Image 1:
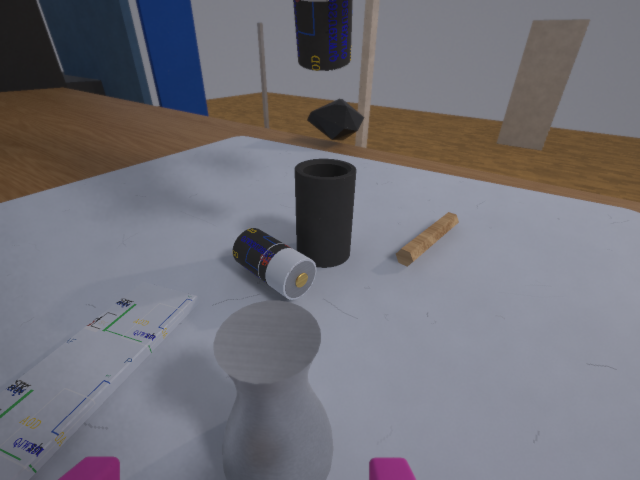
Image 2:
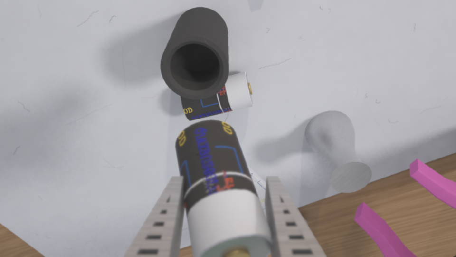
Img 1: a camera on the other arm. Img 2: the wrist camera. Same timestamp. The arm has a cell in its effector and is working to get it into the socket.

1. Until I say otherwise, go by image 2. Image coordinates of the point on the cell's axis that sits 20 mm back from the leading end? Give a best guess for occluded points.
(215, 180)
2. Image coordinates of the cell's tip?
(206, 142)
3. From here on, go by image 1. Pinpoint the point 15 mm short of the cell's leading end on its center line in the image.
(323, 25)
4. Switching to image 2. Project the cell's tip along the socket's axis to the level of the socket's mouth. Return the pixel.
(211, 82)
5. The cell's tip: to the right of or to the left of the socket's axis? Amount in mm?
Right, 10 mm
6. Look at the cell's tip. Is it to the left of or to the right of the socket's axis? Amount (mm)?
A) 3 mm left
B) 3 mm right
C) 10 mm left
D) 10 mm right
D
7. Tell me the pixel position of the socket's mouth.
(194, 69)
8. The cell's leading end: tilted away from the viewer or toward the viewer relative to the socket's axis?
Toward
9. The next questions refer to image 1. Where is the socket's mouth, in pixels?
(325, 167)
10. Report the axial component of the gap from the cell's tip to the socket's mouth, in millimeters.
58 mm
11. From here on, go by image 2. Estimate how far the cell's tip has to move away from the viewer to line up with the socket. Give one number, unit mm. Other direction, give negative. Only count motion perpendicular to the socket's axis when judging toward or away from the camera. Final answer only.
-6
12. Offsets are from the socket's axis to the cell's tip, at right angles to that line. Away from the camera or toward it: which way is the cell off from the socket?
away
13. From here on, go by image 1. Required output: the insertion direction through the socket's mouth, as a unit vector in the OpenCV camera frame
[-0.02, 0.85, 0.52]
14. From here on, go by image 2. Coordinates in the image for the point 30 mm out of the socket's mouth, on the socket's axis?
(189, 94)
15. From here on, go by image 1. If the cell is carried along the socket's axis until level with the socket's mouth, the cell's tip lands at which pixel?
(322, 174)
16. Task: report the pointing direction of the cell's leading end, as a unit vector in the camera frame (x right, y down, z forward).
[0.04, 0.66, 0.75]
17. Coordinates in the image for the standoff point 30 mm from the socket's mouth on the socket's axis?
(326, 116)
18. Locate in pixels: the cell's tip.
(324, 61)
